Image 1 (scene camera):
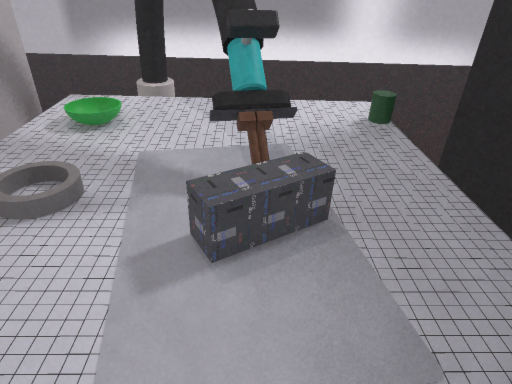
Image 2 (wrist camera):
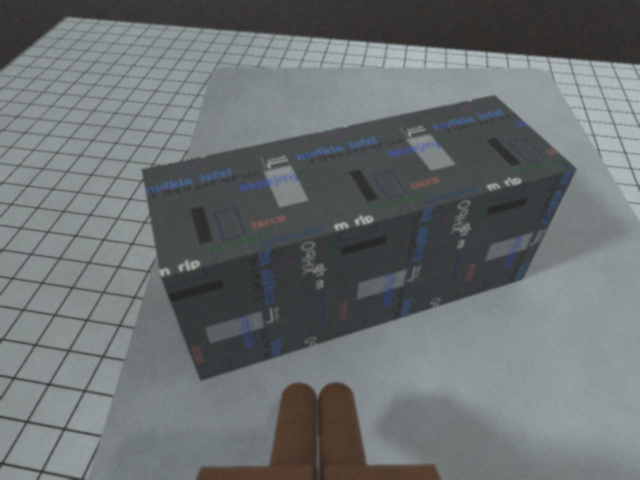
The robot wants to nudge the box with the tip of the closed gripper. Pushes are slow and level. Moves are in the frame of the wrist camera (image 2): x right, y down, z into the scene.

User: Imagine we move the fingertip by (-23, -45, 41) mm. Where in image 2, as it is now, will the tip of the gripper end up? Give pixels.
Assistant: (259, 258)

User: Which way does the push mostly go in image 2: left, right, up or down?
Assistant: up

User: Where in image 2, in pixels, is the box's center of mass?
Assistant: (354, 231)

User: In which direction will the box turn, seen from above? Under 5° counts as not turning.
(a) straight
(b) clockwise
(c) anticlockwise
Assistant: b
